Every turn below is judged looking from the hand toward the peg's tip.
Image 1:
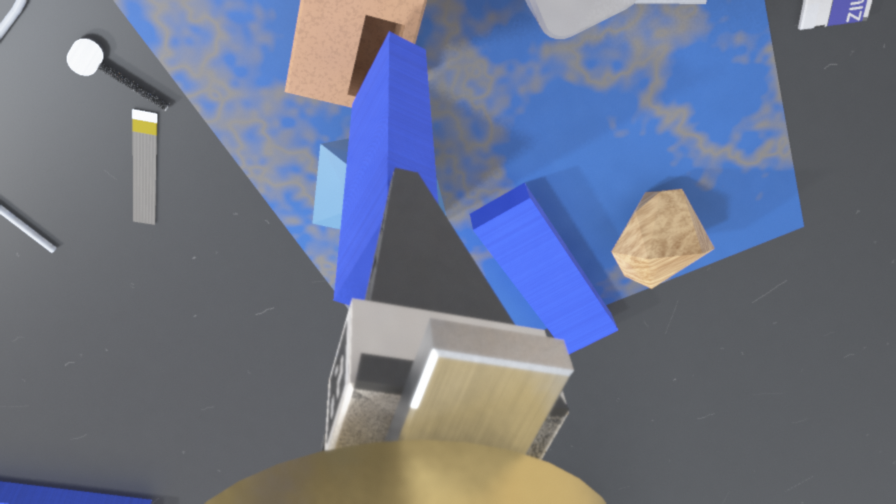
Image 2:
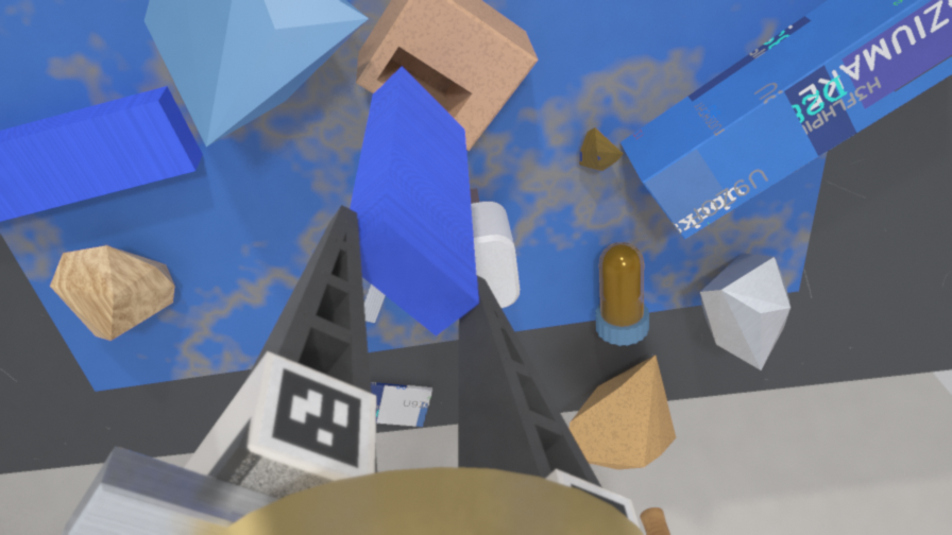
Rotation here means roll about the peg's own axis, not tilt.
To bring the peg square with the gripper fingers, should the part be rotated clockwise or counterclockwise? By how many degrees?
counterclockwise, 12 degrees

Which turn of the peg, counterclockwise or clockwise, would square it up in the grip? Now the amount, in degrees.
counterclockwise, 12 degrees
